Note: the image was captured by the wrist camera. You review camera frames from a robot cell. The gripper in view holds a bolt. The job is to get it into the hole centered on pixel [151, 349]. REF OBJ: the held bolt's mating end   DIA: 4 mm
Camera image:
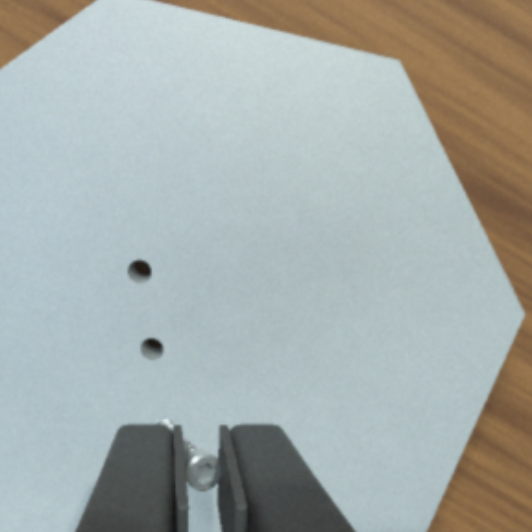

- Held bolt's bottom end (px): (163, 427)
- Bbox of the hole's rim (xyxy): [140, 337, 163, 360]
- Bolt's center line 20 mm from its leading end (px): (197, 465)
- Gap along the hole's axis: 24 mm
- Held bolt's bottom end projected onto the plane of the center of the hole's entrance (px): (176, 379)
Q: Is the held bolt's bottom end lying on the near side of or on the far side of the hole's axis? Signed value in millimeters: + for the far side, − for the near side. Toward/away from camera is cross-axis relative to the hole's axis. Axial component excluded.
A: 5
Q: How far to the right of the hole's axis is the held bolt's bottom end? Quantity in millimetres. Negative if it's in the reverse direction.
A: 8
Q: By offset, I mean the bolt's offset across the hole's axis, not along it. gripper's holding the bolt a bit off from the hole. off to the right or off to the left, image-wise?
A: to the right
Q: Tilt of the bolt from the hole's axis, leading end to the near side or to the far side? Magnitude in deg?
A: Far side, 16 degrees
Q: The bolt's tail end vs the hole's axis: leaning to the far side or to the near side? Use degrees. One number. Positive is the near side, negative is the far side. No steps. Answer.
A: 16
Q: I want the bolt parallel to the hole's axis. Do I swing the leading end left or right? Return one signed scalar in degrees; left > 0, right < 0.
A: -20
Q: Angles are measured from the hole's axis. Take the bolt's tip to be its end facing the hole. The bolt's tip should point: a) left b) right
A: b
